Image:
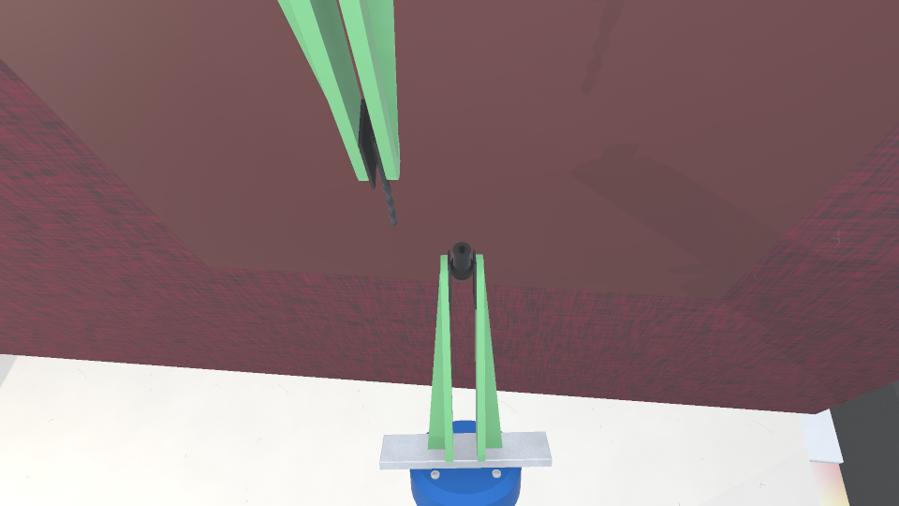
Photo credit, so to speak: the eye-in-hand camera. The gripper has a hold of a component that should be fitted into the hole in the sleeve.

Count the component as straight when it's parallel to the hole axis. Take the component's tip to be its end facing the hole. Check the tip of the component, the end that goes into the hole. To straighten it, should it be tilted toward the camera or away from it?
Away from it
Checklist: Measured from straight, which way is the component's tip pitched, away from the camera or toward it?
The tip is pitched 2° toward the camera.
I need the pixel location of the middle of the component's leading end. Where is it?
[393, 224]
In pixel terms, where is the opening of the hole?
[461, 249]
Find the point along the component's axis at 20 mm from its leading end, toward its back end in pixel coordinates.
[388, 196]
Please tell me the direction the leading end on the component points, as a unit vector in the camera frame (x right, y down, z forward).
[0.01, 0.48, 0.88]
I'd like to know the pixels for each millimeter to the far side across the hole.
2.0
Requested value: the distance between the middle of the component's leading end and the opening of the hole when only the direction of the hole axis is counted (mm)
25 mm
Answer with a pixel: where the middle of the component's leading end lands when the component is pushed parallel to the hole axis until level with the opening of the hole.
[400, 251]
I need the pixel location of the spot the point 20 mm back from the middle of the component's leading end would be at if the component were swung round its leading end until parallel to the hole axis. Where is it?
[387, 197]
